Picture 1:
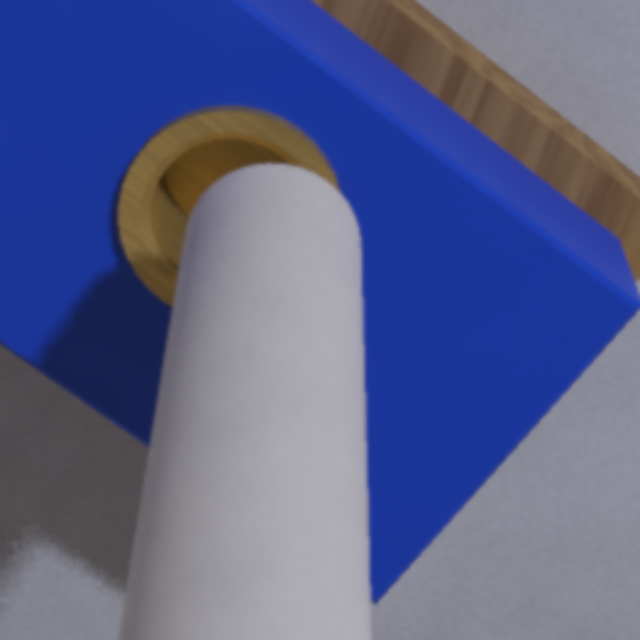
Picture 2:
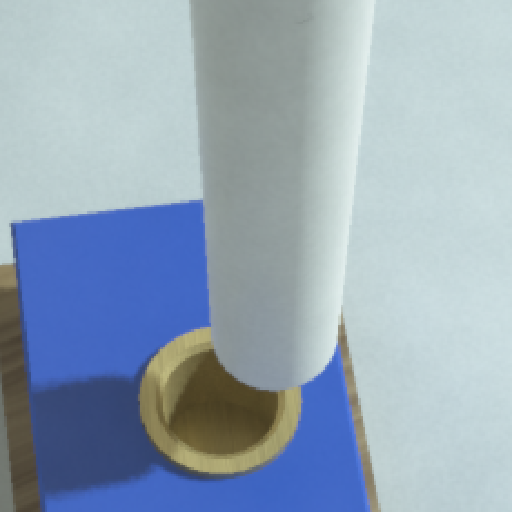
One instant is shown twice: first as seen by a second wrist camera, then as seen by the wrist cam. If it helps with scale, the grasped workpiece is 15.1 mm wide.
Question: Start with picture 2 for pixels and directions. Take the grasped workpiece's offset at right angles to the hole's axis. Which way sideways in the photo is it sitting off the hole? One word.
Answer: right

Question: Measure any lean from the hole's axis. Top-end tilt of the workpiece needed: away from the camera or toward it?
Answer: The top end needs tilting 2.3° away from the camera.

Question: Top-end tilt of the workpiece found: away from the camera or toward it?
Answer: The top end is tilted 2.3° toward the camera.

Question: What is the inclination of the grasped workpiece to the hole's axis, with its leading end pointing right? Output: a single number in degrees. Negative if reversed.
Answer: 2.1

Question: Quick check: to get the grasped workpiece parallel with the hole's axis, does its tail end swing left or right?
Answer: right
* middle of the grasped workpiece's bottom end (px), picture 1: [272, 246]
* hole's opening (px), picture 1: [230, 219]
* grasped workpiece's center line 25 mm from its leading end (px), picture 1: [263, 376]
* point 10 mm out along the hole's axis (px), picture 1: [225, 255]
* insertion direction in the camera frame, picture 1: [-0.02, -0.37, 0.93]
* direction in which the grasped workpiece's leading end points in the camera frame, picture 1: [-0.02, -0.42, 0.91]
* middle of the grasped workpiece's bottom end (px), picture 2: [274, 332]
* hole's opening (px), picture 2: [220, 398]
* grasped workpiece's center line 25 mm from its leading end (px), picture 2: [276, 231]
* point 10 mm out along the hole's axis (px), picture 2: [221, 365]
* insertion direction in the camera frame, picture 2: [0.01, 0.37, 0.93]
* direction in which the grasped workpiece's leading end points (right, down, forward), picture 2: [0.05, 0.33, 0.94]
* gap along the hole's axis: 19.1 mm
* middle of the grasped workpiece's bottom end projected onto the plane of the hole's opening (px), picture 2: [267, 399]
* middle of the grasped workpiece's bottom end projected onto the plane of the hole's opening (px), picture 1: [277, 176]
